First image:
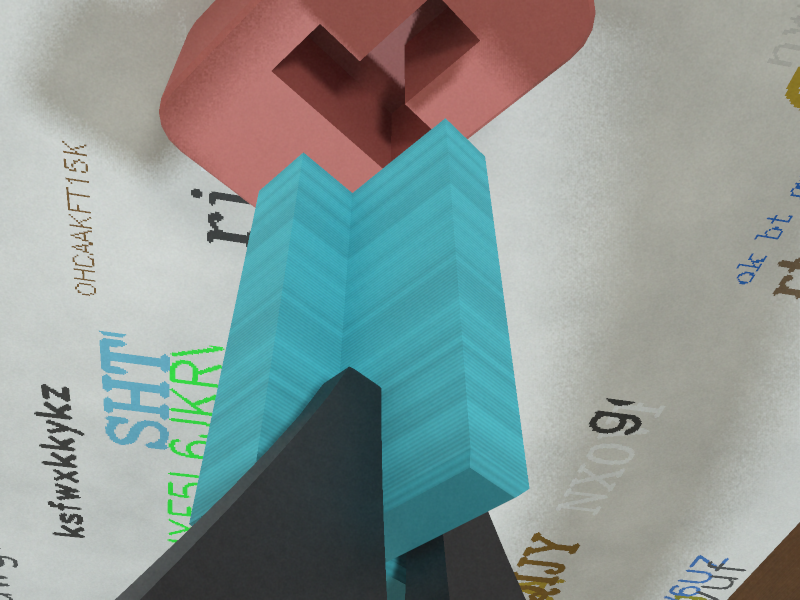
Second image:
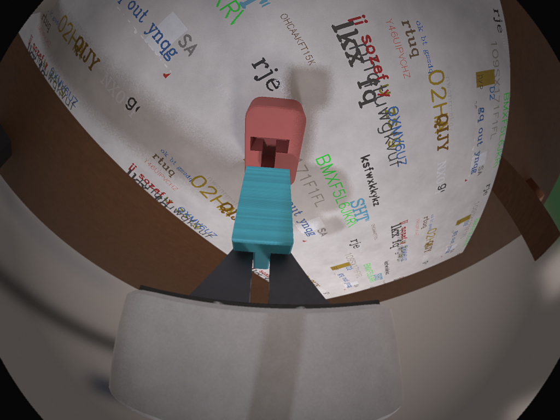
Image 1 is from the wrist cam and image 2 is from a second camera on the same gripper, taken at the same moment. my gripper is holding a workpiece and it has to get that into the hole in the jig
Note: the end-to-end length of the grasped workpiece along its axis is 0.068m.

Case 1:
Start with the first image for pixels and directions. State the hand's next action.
It's lined up and straight, so slide it straight in.
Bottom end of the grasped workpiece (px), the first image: (393, 189)
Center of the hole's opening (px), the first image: (393, 74)
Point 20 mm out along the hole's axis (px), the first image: (392, 123)
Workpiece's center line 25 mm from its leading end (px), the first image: (392, 286)
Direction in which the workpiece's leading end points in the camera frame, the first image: [0.00, -0.68, 0.73]
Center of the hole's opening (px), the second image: (268, 154)
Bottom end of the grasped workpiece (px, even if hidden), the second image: (266, 183)
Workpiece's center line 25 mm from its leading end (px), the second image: (265, 205)
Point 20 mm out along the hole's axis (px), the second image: (267, 165)
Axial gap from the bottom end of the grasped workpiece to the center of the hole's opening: 43.4 mm
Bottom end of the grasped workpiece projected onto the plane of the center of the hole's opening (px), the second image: (269, 155)
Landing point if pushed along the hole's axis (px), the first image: (394, 69)
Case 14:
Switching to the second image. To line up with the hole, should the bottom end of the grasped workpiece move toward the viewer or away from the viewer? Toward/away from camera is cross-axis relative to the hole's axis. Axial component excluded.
Toward
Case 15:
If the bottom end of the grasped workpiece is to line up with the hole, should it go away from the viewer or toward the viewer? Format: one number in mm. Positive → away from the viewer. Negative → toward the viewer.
-0.9
